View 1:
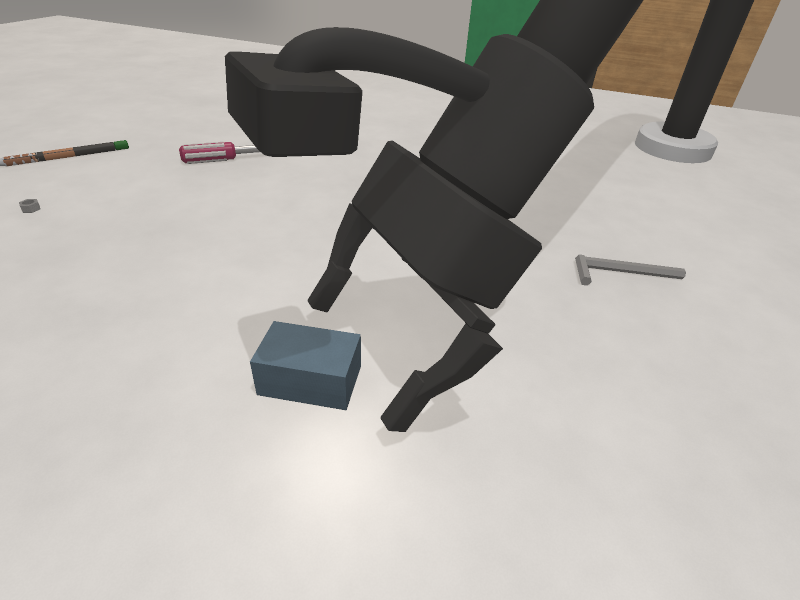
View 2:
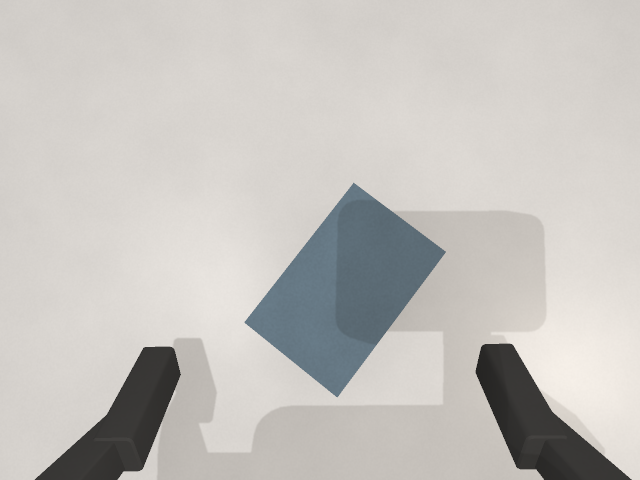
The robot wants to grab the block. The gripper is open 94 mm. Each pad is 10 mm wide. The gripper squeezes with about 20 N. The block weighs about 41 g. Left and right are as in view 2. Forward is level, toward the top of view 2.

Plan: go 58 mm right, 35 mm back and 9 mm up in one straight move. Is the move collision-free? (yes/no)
yes
